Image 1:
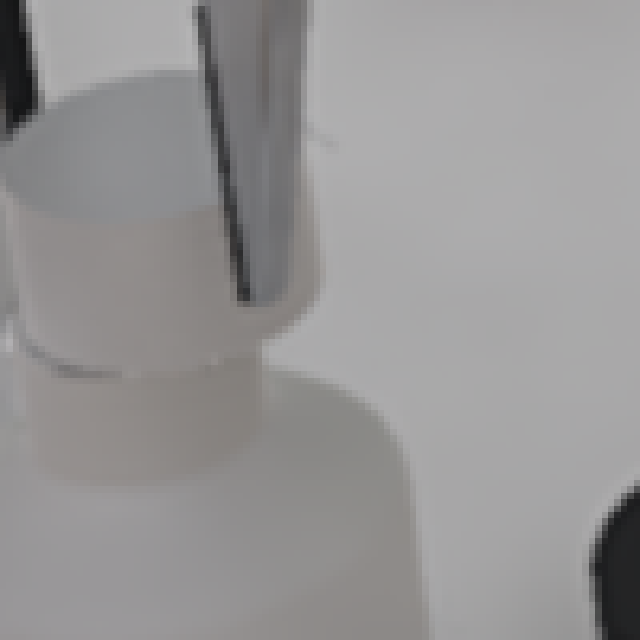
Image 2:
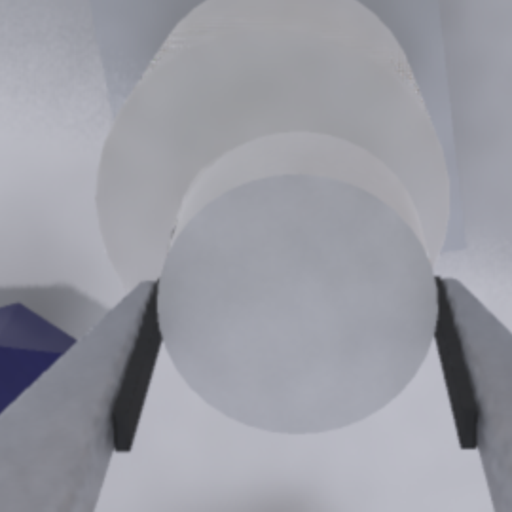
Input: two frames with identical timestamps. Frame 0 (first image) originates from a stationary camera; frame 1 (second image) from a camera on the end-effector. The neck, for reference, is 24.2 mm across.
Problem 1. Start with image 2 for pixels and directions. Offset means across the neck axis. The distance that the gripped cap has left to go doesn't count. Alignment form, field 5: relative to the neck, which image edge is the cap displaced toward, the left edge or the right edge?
Right edge
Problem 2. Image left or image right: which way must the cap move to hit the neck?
Image left
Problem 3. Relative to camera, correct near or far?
Far
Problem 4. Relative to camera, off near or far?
Near
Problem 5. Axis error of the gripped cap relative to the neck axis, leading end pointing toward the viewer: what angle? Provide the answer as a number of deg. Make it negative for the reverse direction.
0.0
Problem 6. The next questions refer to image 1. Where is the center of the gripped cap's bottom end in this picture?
(175, 295)
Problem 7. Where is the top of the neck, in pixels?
(131, 306)
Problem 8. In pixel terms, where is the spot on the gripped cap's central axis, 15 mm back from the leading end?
(155, 166)
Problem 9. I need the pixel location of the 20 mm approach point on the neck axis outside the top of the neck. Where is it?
(103, 134)
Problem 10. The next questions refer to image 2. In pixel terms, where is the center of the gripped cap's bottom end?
(299, 251)
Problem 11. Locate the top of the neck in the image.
(266, 266)
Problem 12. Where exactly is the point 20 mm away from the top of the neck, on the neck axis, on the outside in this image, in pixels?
(258, 333)
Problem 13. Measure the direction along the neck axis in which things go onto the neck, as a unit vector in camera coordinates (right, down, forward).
[0.01, -0.29, 0.96]
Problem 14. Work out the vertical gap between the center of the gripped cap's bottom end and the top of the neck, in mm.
1 mm
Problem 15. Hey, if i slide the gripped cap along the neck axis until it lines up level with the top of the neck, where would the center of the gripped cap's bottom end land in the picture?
(299, 247)
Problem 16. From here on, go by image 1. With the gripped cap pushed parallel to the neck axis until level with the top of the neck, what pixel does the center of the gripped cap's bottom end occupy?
(177, 306)
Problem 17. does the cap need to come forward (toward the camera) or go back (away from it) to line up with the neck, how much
back, 2 mm
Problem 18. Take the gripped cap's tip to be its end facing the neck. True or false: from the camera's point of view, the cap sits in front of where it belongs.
True
